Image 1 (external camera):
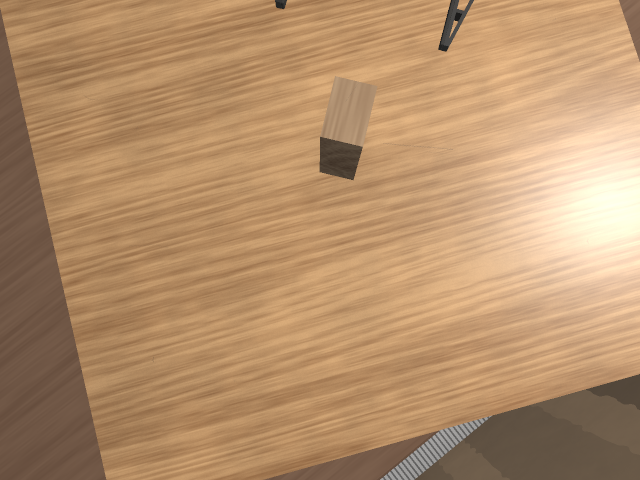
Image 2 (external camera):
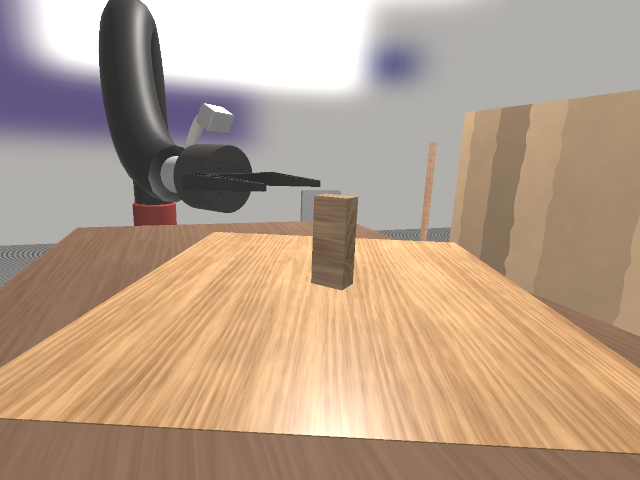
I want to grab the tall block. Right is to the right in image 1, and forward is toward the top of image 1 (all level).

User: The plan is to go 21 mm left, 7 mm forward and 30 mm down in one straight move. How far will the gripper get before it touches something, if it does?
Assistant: All the way
